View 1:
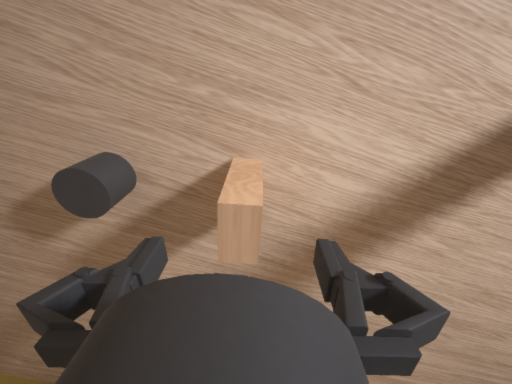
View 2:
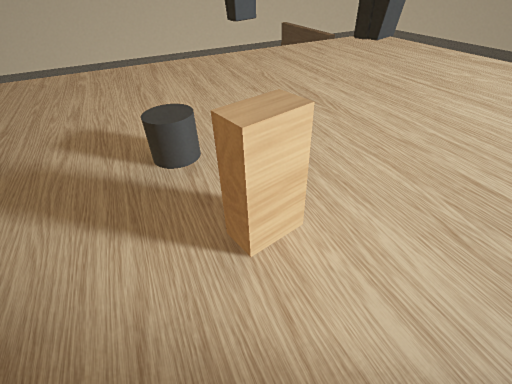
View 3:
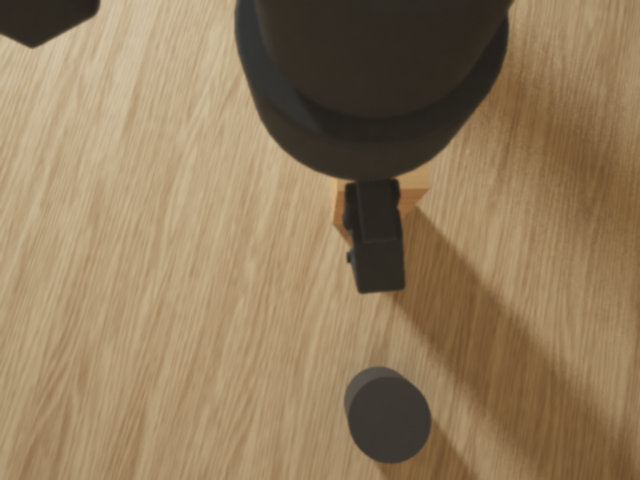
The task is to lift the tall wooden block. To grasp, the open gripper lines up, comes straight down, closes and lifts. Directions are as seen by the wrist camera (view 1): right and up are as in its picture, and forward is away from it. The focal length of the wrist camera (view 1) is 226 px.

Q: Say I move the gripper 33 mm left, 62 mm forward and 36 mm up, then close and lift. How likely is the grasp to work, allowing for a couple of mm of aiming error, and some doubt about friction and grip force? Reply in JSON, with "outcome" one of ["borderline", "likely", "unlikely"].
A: {"outcome": "unlikely"}

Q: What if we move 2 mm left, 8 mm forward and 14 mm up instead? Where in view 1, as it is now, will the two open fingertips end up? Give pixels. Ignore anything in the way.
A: (167, 219) and (306, 221)

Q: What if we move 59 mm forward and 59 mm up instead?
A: (196, 153) and (294, 154)

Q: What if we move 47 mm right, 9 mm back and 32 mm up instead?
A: (257, 185) and (419, 186)

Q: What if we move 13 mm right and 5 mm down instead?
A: (190, 258) and (339, 261)

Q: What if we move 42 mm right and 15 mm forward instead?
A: (248, 242) and (380, 244)

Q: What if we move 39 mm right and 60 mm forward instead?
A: (246, 229) and (344, 230)

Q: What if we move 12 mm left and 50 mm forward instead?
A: (176, 231) and (279, 233)

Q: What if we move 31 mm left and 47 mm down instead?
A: (106, 339) and (254, 343)
